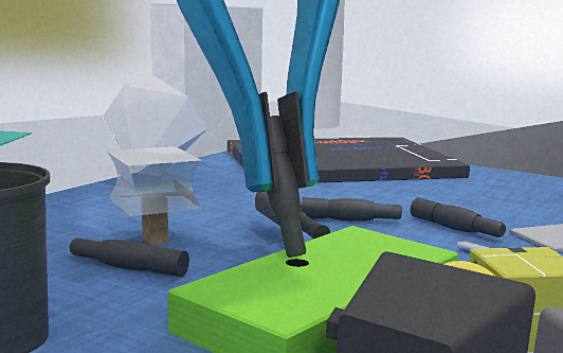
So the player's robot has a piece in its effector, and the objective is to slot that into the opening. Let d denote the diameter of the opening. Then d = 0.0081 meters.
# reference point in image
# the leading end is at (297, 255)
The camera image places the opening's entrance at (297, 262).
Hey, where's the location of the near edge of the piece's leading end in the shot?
(296, 255)
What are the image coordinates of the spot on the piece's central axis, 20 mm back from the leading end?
(284, 199)
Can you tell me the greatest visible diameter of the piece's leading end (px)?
18
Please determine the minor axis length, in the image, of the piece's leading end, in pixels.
1
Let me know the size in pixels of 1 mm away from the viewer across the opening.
1.0
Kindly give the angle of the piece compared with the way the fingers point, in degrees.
8
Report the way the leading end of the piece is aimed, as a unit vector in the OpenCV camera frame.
[0.22, 0.97, -0.08]
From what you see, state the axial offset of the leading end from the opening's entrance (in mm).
2.4
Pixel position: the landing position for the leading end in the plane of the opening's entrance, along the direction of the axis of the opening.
(296, 262)
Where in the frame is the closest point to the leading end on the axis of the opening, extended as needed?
(297, 256)
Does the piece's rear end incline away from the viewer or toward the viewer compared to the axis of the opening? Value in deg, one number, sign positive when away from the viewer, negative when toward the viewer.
22
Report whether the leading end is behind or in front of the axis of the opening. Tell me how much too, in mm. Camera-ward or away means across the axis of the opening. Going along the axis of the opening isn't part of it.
0.4 mm behind
